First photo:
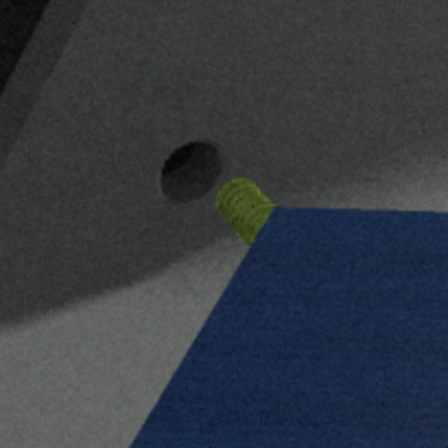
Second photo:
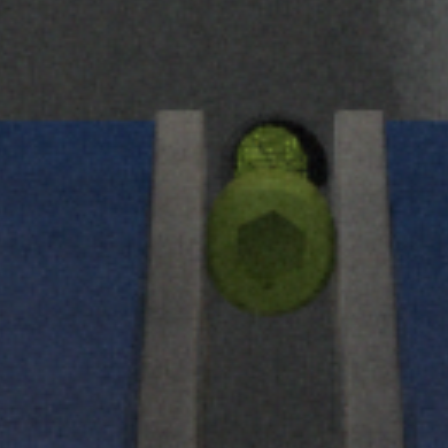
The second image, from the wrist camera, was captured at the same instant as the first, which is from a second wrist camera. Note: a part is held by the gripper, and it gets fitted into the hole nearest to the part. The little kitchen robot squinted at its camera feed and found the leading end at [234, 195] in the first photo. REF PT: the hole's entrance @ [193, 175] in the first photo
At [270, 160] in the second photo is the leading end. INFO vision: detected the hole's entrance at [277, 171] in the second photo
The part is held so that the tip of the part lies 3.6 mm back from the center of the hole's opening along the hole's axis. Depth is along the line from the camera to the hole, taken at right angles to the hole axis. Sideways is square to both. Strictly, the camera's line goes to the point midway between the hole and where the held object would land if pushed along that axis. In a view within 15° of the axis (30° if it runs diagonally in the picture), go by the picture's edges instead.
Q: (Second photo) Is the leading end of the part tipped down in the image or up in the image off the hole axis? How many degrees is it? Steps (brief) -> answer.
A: Leading end at [270, 160]
20 mm back along its center line: [270, 246]
If it were straight, that would be at [210, 282]
The difference has a component of 35.8 px up in the image
At about 29.33 px/mm, that's 35.8 / 29.33 = 1.2 mm
Its rear end leans asin(1.2 / 20) = 3° that way, so its leading end points down in the image
Answer: Down, 3°
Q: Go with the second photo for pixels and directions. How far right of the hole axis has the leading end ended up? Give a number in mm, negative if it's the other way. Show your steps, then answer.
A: Leading end at [270, 160], hole at [277, 171]
Gap along the axis ≈ 3.6 mm
Pushed straight in, it lands at [278, 143]
Its miss has a component of 0.6 px right
Scale that way ≈ 22.27 px/mm
Offset = 0.6 / 22.27 = 0.0 mm
Answer: 0.0
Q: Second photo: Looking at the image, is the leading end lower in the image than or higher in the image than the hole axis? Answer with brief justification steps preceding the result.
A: Leading end at [270, 160], hole at [277, 171]
Gap along the axis ≈ 3.6 mm
Pushed straight in, it lands at [278, 143]
Its miss has a component of 28.0 px up in the image
Scale that way ≈ 22.58 px/mm
Offset = 28.0 / 22.58 = 1.2 mm
Answer: Higher
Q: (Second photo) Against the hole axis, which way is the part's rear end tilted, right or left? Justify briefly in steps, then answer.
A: Leading end at [270, 160]
20 mm back along its center line: [270, 246]
If it were straight, that would be at [210, 282]
The difference has a component of 59.3 px right
At about 28.84 px/mm, that's 59.3 / 28.84 = 2.1 mm
Its rear end leans asin(2.1 / 20) = 6° that way, so its leading end points left
Answer: Right
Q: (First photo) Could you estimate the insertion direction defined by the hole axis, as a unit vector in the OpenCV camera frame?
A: [-0.52, -0.34, 0.79]
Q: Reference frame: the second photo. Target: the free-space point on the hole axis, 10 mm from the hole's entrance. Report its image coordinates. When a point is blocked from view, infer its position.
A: [253, 224]
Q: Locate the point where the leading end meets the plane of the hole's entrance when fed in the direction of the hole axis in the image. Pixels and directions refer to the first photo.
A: [210, 170]
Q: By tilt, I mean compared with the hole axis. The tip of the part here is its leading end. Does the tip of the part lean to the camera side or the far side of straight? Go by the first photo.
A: It leans to the camera side, by 7°.
